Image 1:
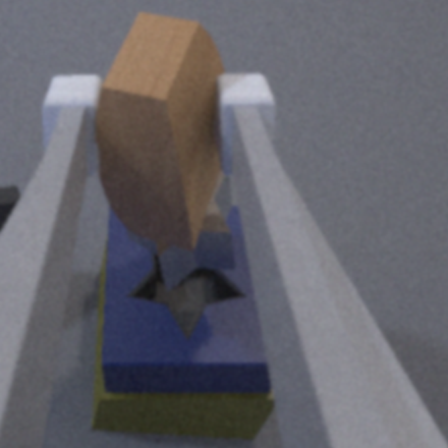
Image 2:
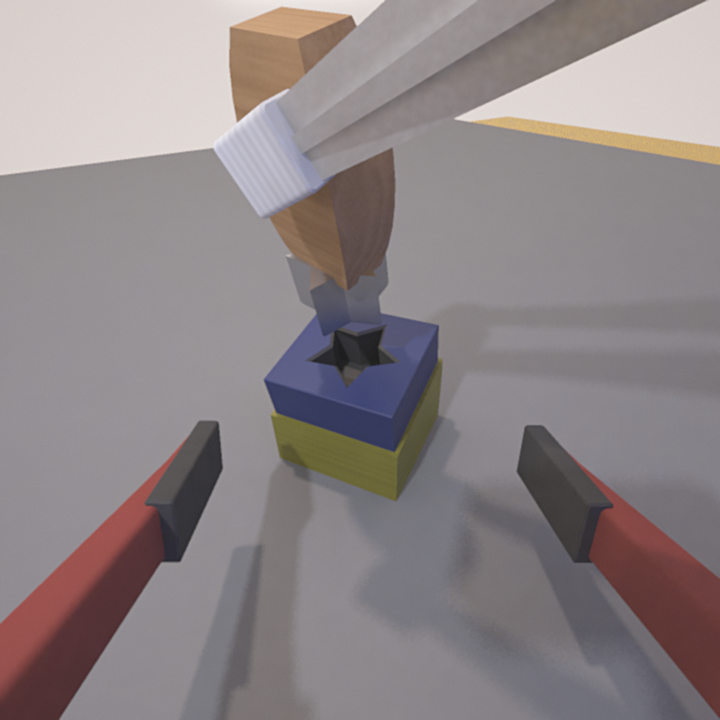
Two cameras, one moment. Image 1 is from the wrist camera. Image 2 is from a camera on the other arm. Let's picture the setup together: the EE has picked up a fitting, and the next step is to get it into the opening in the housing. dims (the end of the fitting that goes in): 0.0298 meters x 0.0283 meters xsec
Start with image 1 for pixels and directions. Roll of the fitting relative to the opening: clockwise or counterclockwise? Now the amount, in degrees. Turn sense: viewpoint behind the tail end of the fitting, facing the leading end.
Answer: clockwise, 20°

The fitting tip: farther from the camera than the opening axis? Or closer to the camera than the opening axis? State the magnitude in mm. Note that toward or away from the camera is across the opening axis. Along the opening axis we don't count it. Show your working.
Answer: Image 1: leading end at [186, 239], opening at [185, 277]
Image 2: leading end at [347, 304], opening at [354, 350]
Let g be the gap along the axis, d the offset away from image 1's camera, and s the offset to the right in image 1
s ≈ 0.0 mm
In image 1 it looks 9.5 mm out along the axis: 0.47 g + 0.88 d = 9.5
In image 2 it looks 15.1 mm out along the axis: 0.73 g + 0.39 d + 0.55 s = 15.1
Solving: g = 20.9 mm, d = -0.4 mm
Answer: closer, 0.4 mm

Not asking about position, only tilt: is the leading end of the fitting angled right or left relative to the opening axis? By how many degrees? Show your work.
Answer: Leading end at [186, 239]
50 mm back along its center line: [165, 127]
If it were straight, that would be at [190, 121]
The difference has a component of 24.7 px left
At about 4.44 px/mm, that's 24.7 / 4.44 = 5.6 mm
Its tail end leans asin(5.6 / 50) = 6° that way, so its leading end points right
Answer: right, 6°

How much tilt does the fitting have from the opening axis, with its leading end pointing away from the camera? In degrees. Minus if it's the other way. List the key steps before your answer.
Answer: Leading end at [186, 239]
50 mm back along its center line: [165, 127]
If it were straight, that would be at [190, 121]
The difference has a component of 6.1 px closer to the camera
At about 3.53 px/mm, that's 6.1 / 3.53 = 1.7 mm
Its tail end leans asin(1.7 / 50) = 2° that way, so its leading end points farther from the camera
Answer: 2
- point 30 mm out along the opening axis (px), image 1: [187, 220]
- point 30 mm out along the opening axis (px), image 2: [343, 280]
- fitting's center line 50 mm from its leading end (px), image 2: [315, 151]
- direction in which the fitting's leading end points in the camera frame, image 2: [0.13, 0.62, 0.77]
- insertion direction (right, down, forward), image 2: [0.10, 0.71, 0.70]
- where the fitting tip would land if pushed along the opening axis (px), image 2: [354, 350]
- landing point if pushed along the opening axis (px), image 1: [185, 278]

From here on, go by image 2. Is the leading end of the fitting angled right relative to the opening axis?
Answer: yes

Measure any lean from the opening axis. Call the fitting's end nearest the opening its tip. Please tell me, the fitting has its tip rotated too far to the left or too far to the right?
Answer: Too far to the right.
